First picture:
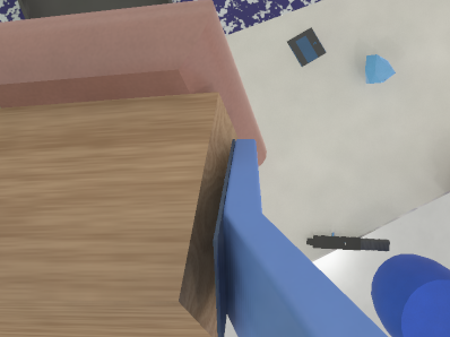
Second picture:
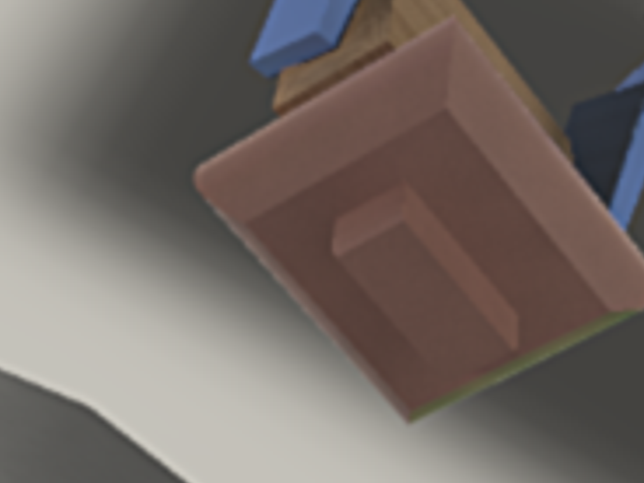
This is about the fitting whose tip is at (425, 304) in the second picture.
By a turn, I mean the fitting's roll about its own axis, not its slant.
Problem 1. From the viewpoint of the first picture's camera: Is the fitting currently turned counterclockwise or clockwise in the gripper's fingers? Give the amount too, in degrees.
Counterclockwise, 11.4 degrees
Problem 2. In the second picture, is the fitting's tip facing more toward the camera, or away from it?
Toward
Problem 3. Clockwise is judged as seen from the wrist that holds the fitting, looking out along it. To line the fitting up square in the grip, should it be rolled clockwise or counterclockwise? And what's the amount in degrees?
Clockwise, 11.4 degrees
